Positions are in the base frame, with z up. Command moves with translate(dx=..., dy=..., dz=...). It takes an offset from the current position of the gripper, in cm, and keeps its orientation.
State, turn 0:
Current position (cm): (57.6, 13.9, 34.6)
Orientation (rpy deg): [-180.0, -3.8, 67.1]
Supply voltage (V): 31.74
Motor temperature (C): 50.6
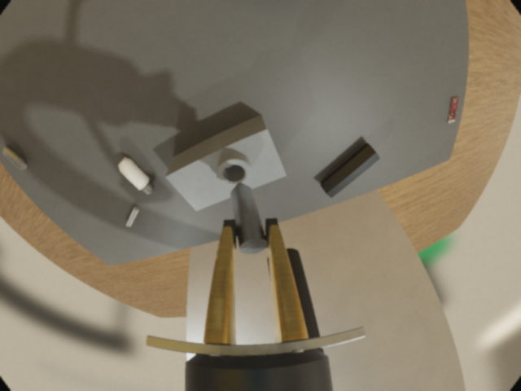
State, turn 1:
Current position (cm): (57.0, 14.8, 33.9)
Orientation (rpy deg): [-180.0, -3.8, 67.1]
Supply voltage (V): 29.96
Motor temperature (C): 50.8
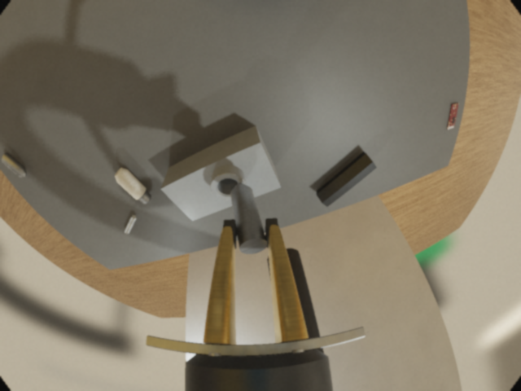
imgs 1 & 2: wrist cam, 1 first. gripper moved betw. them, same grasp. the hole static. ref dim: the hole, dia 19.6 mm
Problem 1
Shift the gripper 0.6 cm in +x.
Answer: translate(dx=0.6, dy=0.0, dz=0.0)
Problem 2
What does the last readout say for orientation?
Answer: [-180.0, -3.8, 67.1]
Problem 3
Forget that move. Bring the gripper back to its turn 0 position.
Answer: translate(dx=0.6, dy=-0.9, dz=0.7)
